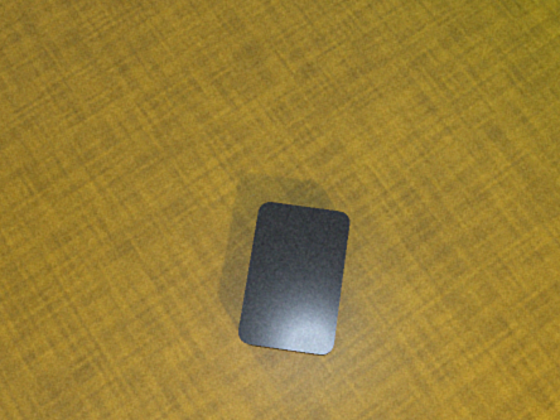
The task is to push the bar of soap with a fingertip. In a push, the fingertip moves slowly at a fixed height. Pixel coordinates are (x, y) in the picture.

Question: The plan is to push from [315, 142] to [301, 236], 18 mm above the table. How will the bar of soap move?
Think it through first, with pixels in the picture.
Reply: In the picture, it goes mostly down.
The center of mass is at [295, 279].
The push's line passes through the center of mass.
Pushing down, through the center of mass, slides it with almost no turn.
Answer: It slides along with almost no turn.
